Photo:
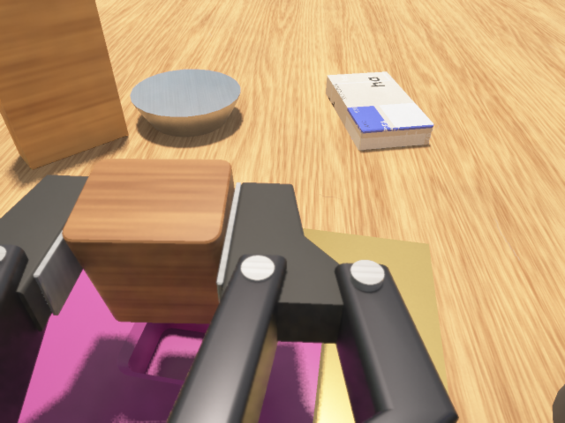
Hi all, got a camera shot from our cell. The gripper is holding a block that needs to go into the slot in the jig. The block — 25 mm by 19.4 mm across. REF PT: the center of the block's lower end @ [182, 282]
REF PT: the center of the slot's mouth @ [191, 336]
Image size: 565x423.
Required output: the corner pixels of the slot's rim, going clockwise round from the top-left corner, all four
[156, 295], [252, 310], [232, 384], [121, 365]
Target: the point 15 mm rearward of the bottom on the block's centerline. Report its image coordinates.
[166, 238]
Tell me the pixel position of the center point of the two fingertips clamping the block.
[172, 198]
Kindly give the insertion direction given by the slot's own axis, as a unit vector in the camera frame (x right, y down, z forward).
[-0.02, 0.76, 0.65]
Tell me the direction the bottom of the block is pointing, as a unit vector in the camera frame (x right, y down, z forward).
[0.02, 0.67, 0.74]
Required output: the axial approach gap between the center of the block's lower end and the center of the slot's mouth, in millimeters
19 mm
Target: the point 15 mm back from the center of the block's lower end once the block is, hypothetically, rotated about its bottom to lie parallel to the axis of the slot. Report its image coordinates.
[171, 230]
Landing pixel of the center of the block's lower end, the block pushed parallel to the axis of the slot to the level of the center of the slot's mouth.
[192, 332]
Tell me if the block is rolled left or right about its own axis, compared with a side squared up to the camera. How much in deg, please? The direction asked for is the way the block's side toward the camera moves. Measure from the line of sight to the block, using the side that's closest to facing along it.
Left, 26 deg
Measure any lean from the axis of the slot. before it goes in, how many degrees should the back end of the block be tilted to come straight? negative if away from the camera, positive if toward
-6°
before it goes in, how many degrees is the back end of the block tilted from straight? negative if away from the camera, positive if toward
+6°
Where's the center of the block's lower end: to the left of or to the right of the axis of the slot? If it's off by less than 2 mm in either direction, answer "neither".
neither
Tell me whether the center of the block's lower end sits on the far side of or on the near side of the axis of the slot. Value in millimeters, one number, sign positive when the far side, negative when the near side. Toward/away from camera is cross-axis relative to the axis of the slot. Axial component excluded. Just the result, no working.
1
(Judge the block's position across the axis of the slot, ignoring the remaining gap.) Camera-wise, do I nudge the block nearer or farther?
nearer
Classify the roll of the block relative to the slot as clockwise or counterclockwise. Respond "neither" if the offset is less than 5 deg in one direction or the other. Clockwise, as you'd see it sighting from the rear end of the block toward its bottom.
Counterclockwise
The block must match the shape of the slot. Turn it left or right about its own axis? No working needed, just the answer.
Left
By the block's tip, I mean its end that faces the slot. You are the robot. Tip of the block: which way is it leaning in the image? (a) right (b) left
a
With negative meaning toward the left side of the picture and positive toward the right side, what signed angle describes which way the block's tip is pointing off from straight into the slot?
+4°
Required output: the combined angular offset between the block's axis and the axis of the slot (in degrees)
7 deg
